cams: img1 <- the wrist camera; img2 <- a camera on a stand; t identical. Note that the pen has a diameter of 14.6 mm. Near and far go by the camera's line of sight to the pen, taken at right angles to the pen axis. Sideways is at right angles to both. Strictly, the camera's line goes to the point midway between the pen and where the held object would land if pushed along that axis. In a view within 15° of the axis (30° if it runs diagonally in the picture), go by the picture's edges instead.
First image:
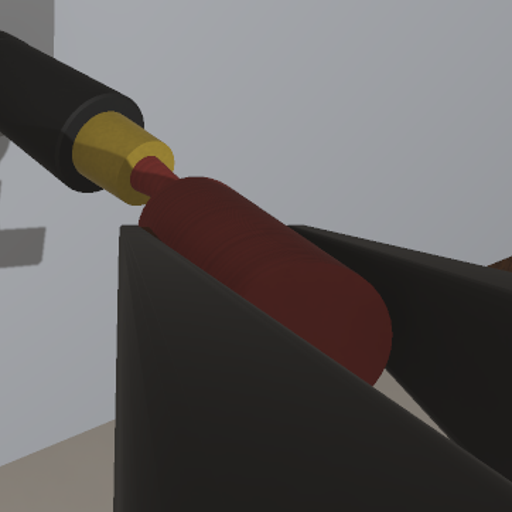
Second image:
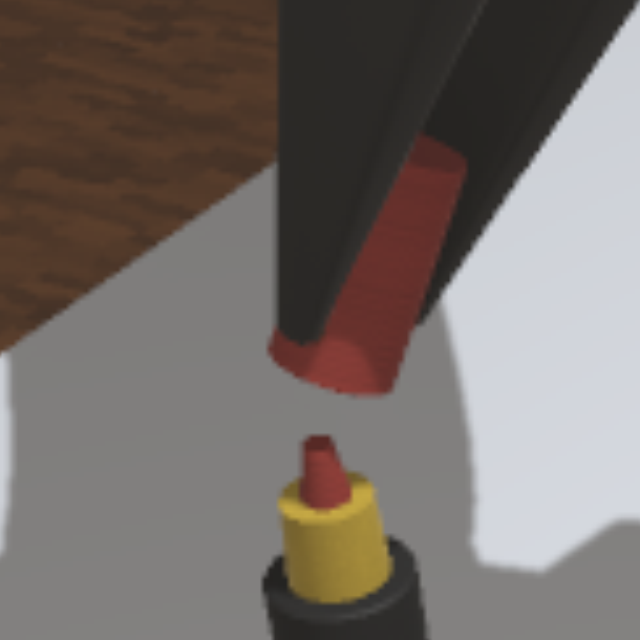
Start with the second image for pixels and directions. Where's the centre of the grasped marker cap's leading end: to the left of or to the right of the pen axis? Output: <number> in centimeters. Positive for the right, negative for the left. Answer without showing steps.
+0.36
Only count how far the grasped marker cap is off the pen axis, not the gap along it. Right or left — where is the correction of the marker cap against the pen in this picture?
Left
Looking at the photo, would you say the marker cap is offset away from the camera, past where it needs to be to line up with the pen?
Yes
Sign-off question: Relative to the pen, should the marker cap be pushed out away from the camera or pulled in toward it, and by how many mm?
In toward the camera, 4.2 mm
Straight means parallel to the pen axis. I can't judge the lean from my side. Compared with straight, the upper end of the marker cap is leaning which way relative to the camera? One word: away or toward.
away
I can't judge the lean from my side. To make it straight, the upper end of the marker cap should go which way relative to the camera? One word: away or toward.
toward
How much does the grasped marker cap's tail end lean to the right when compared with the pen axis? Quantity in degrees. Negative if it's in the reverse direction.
+25
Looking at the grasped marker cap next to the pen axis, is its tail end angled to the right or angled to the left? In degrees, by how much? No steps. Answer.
Right, 25°
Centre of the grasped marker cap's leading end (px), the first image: (192, 230)
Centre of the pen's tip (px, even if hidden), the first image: (180, 196)
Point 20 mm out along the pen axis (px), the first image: (276, 259)
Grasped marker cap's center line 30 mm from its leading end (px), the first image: (291, 326)
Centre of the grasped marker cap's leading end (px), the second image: (331, 368)
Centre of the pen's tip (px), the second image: (317, 443)
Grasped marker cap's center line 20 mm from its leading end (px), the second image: (374, 236)
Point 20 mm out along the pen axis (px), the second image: (295, 319)
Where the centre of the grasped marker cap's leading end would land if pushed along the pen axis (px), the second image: (340, 423)
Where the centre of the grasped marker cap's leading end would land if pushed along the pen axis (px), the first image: (154, 203)
